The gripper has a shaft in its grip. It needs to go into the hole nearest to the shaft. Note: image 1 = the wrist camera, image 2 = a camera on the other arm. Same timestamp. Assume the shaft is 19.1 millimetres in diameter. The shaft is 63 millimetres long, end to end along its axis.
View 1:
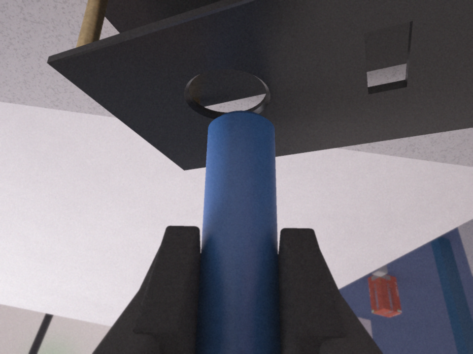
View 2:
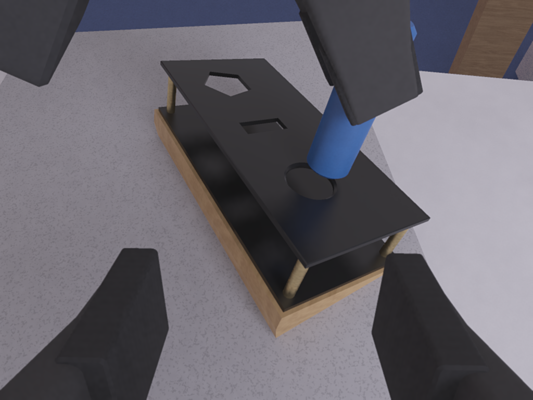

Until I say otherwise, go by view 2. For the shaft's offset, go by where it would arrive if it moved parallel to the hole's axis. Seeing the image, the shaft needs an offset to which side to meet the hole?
The left
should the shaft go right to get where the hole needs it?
no
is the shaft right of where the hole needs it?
yes
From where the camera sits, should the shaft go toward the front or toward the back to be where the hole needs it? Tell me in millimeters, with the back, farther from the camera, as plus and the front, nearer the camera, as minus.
-7 mm
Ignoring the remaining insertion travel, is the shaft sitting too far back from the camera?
Yes.
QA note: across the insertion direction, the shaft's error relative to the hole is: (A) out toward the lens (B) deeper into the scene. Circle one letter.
B
